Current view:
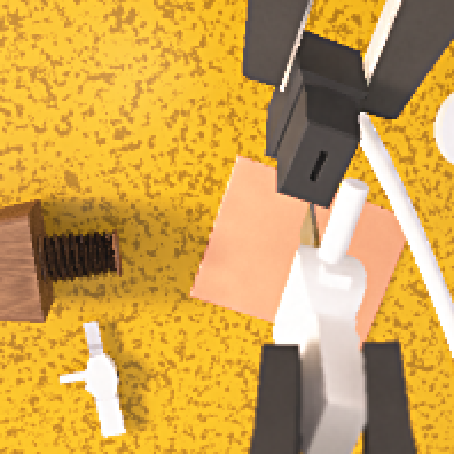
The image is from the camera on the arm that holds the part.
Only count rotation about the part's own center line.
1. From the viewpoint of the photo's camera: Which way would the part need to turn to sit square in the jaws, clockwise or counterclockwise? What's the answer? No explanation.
Counterclockwise

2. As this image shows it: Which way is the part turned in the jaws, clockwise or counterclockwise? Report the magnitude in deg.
18° clockwise
